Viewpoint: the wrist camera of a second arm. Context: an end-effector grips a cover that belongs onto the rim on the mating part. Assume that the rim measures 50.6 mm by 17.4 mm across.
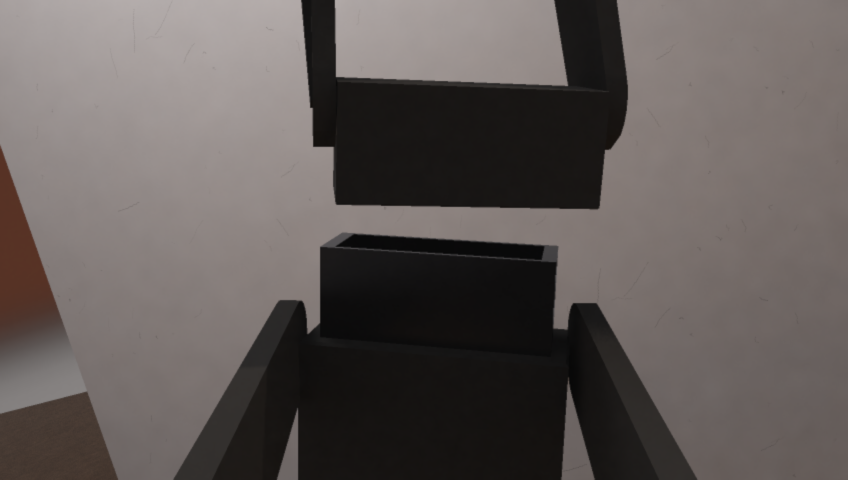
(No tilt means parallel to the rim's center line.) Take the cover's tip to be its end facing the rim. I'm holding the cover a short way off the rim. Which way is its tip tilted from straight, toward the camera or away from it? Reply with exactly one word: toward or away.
away
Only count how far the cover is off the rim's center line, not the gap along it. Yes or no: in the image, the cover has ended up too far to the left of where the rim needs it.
No
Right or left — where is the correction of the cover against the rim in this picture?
Left
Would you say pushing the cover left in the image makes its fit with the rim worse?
No
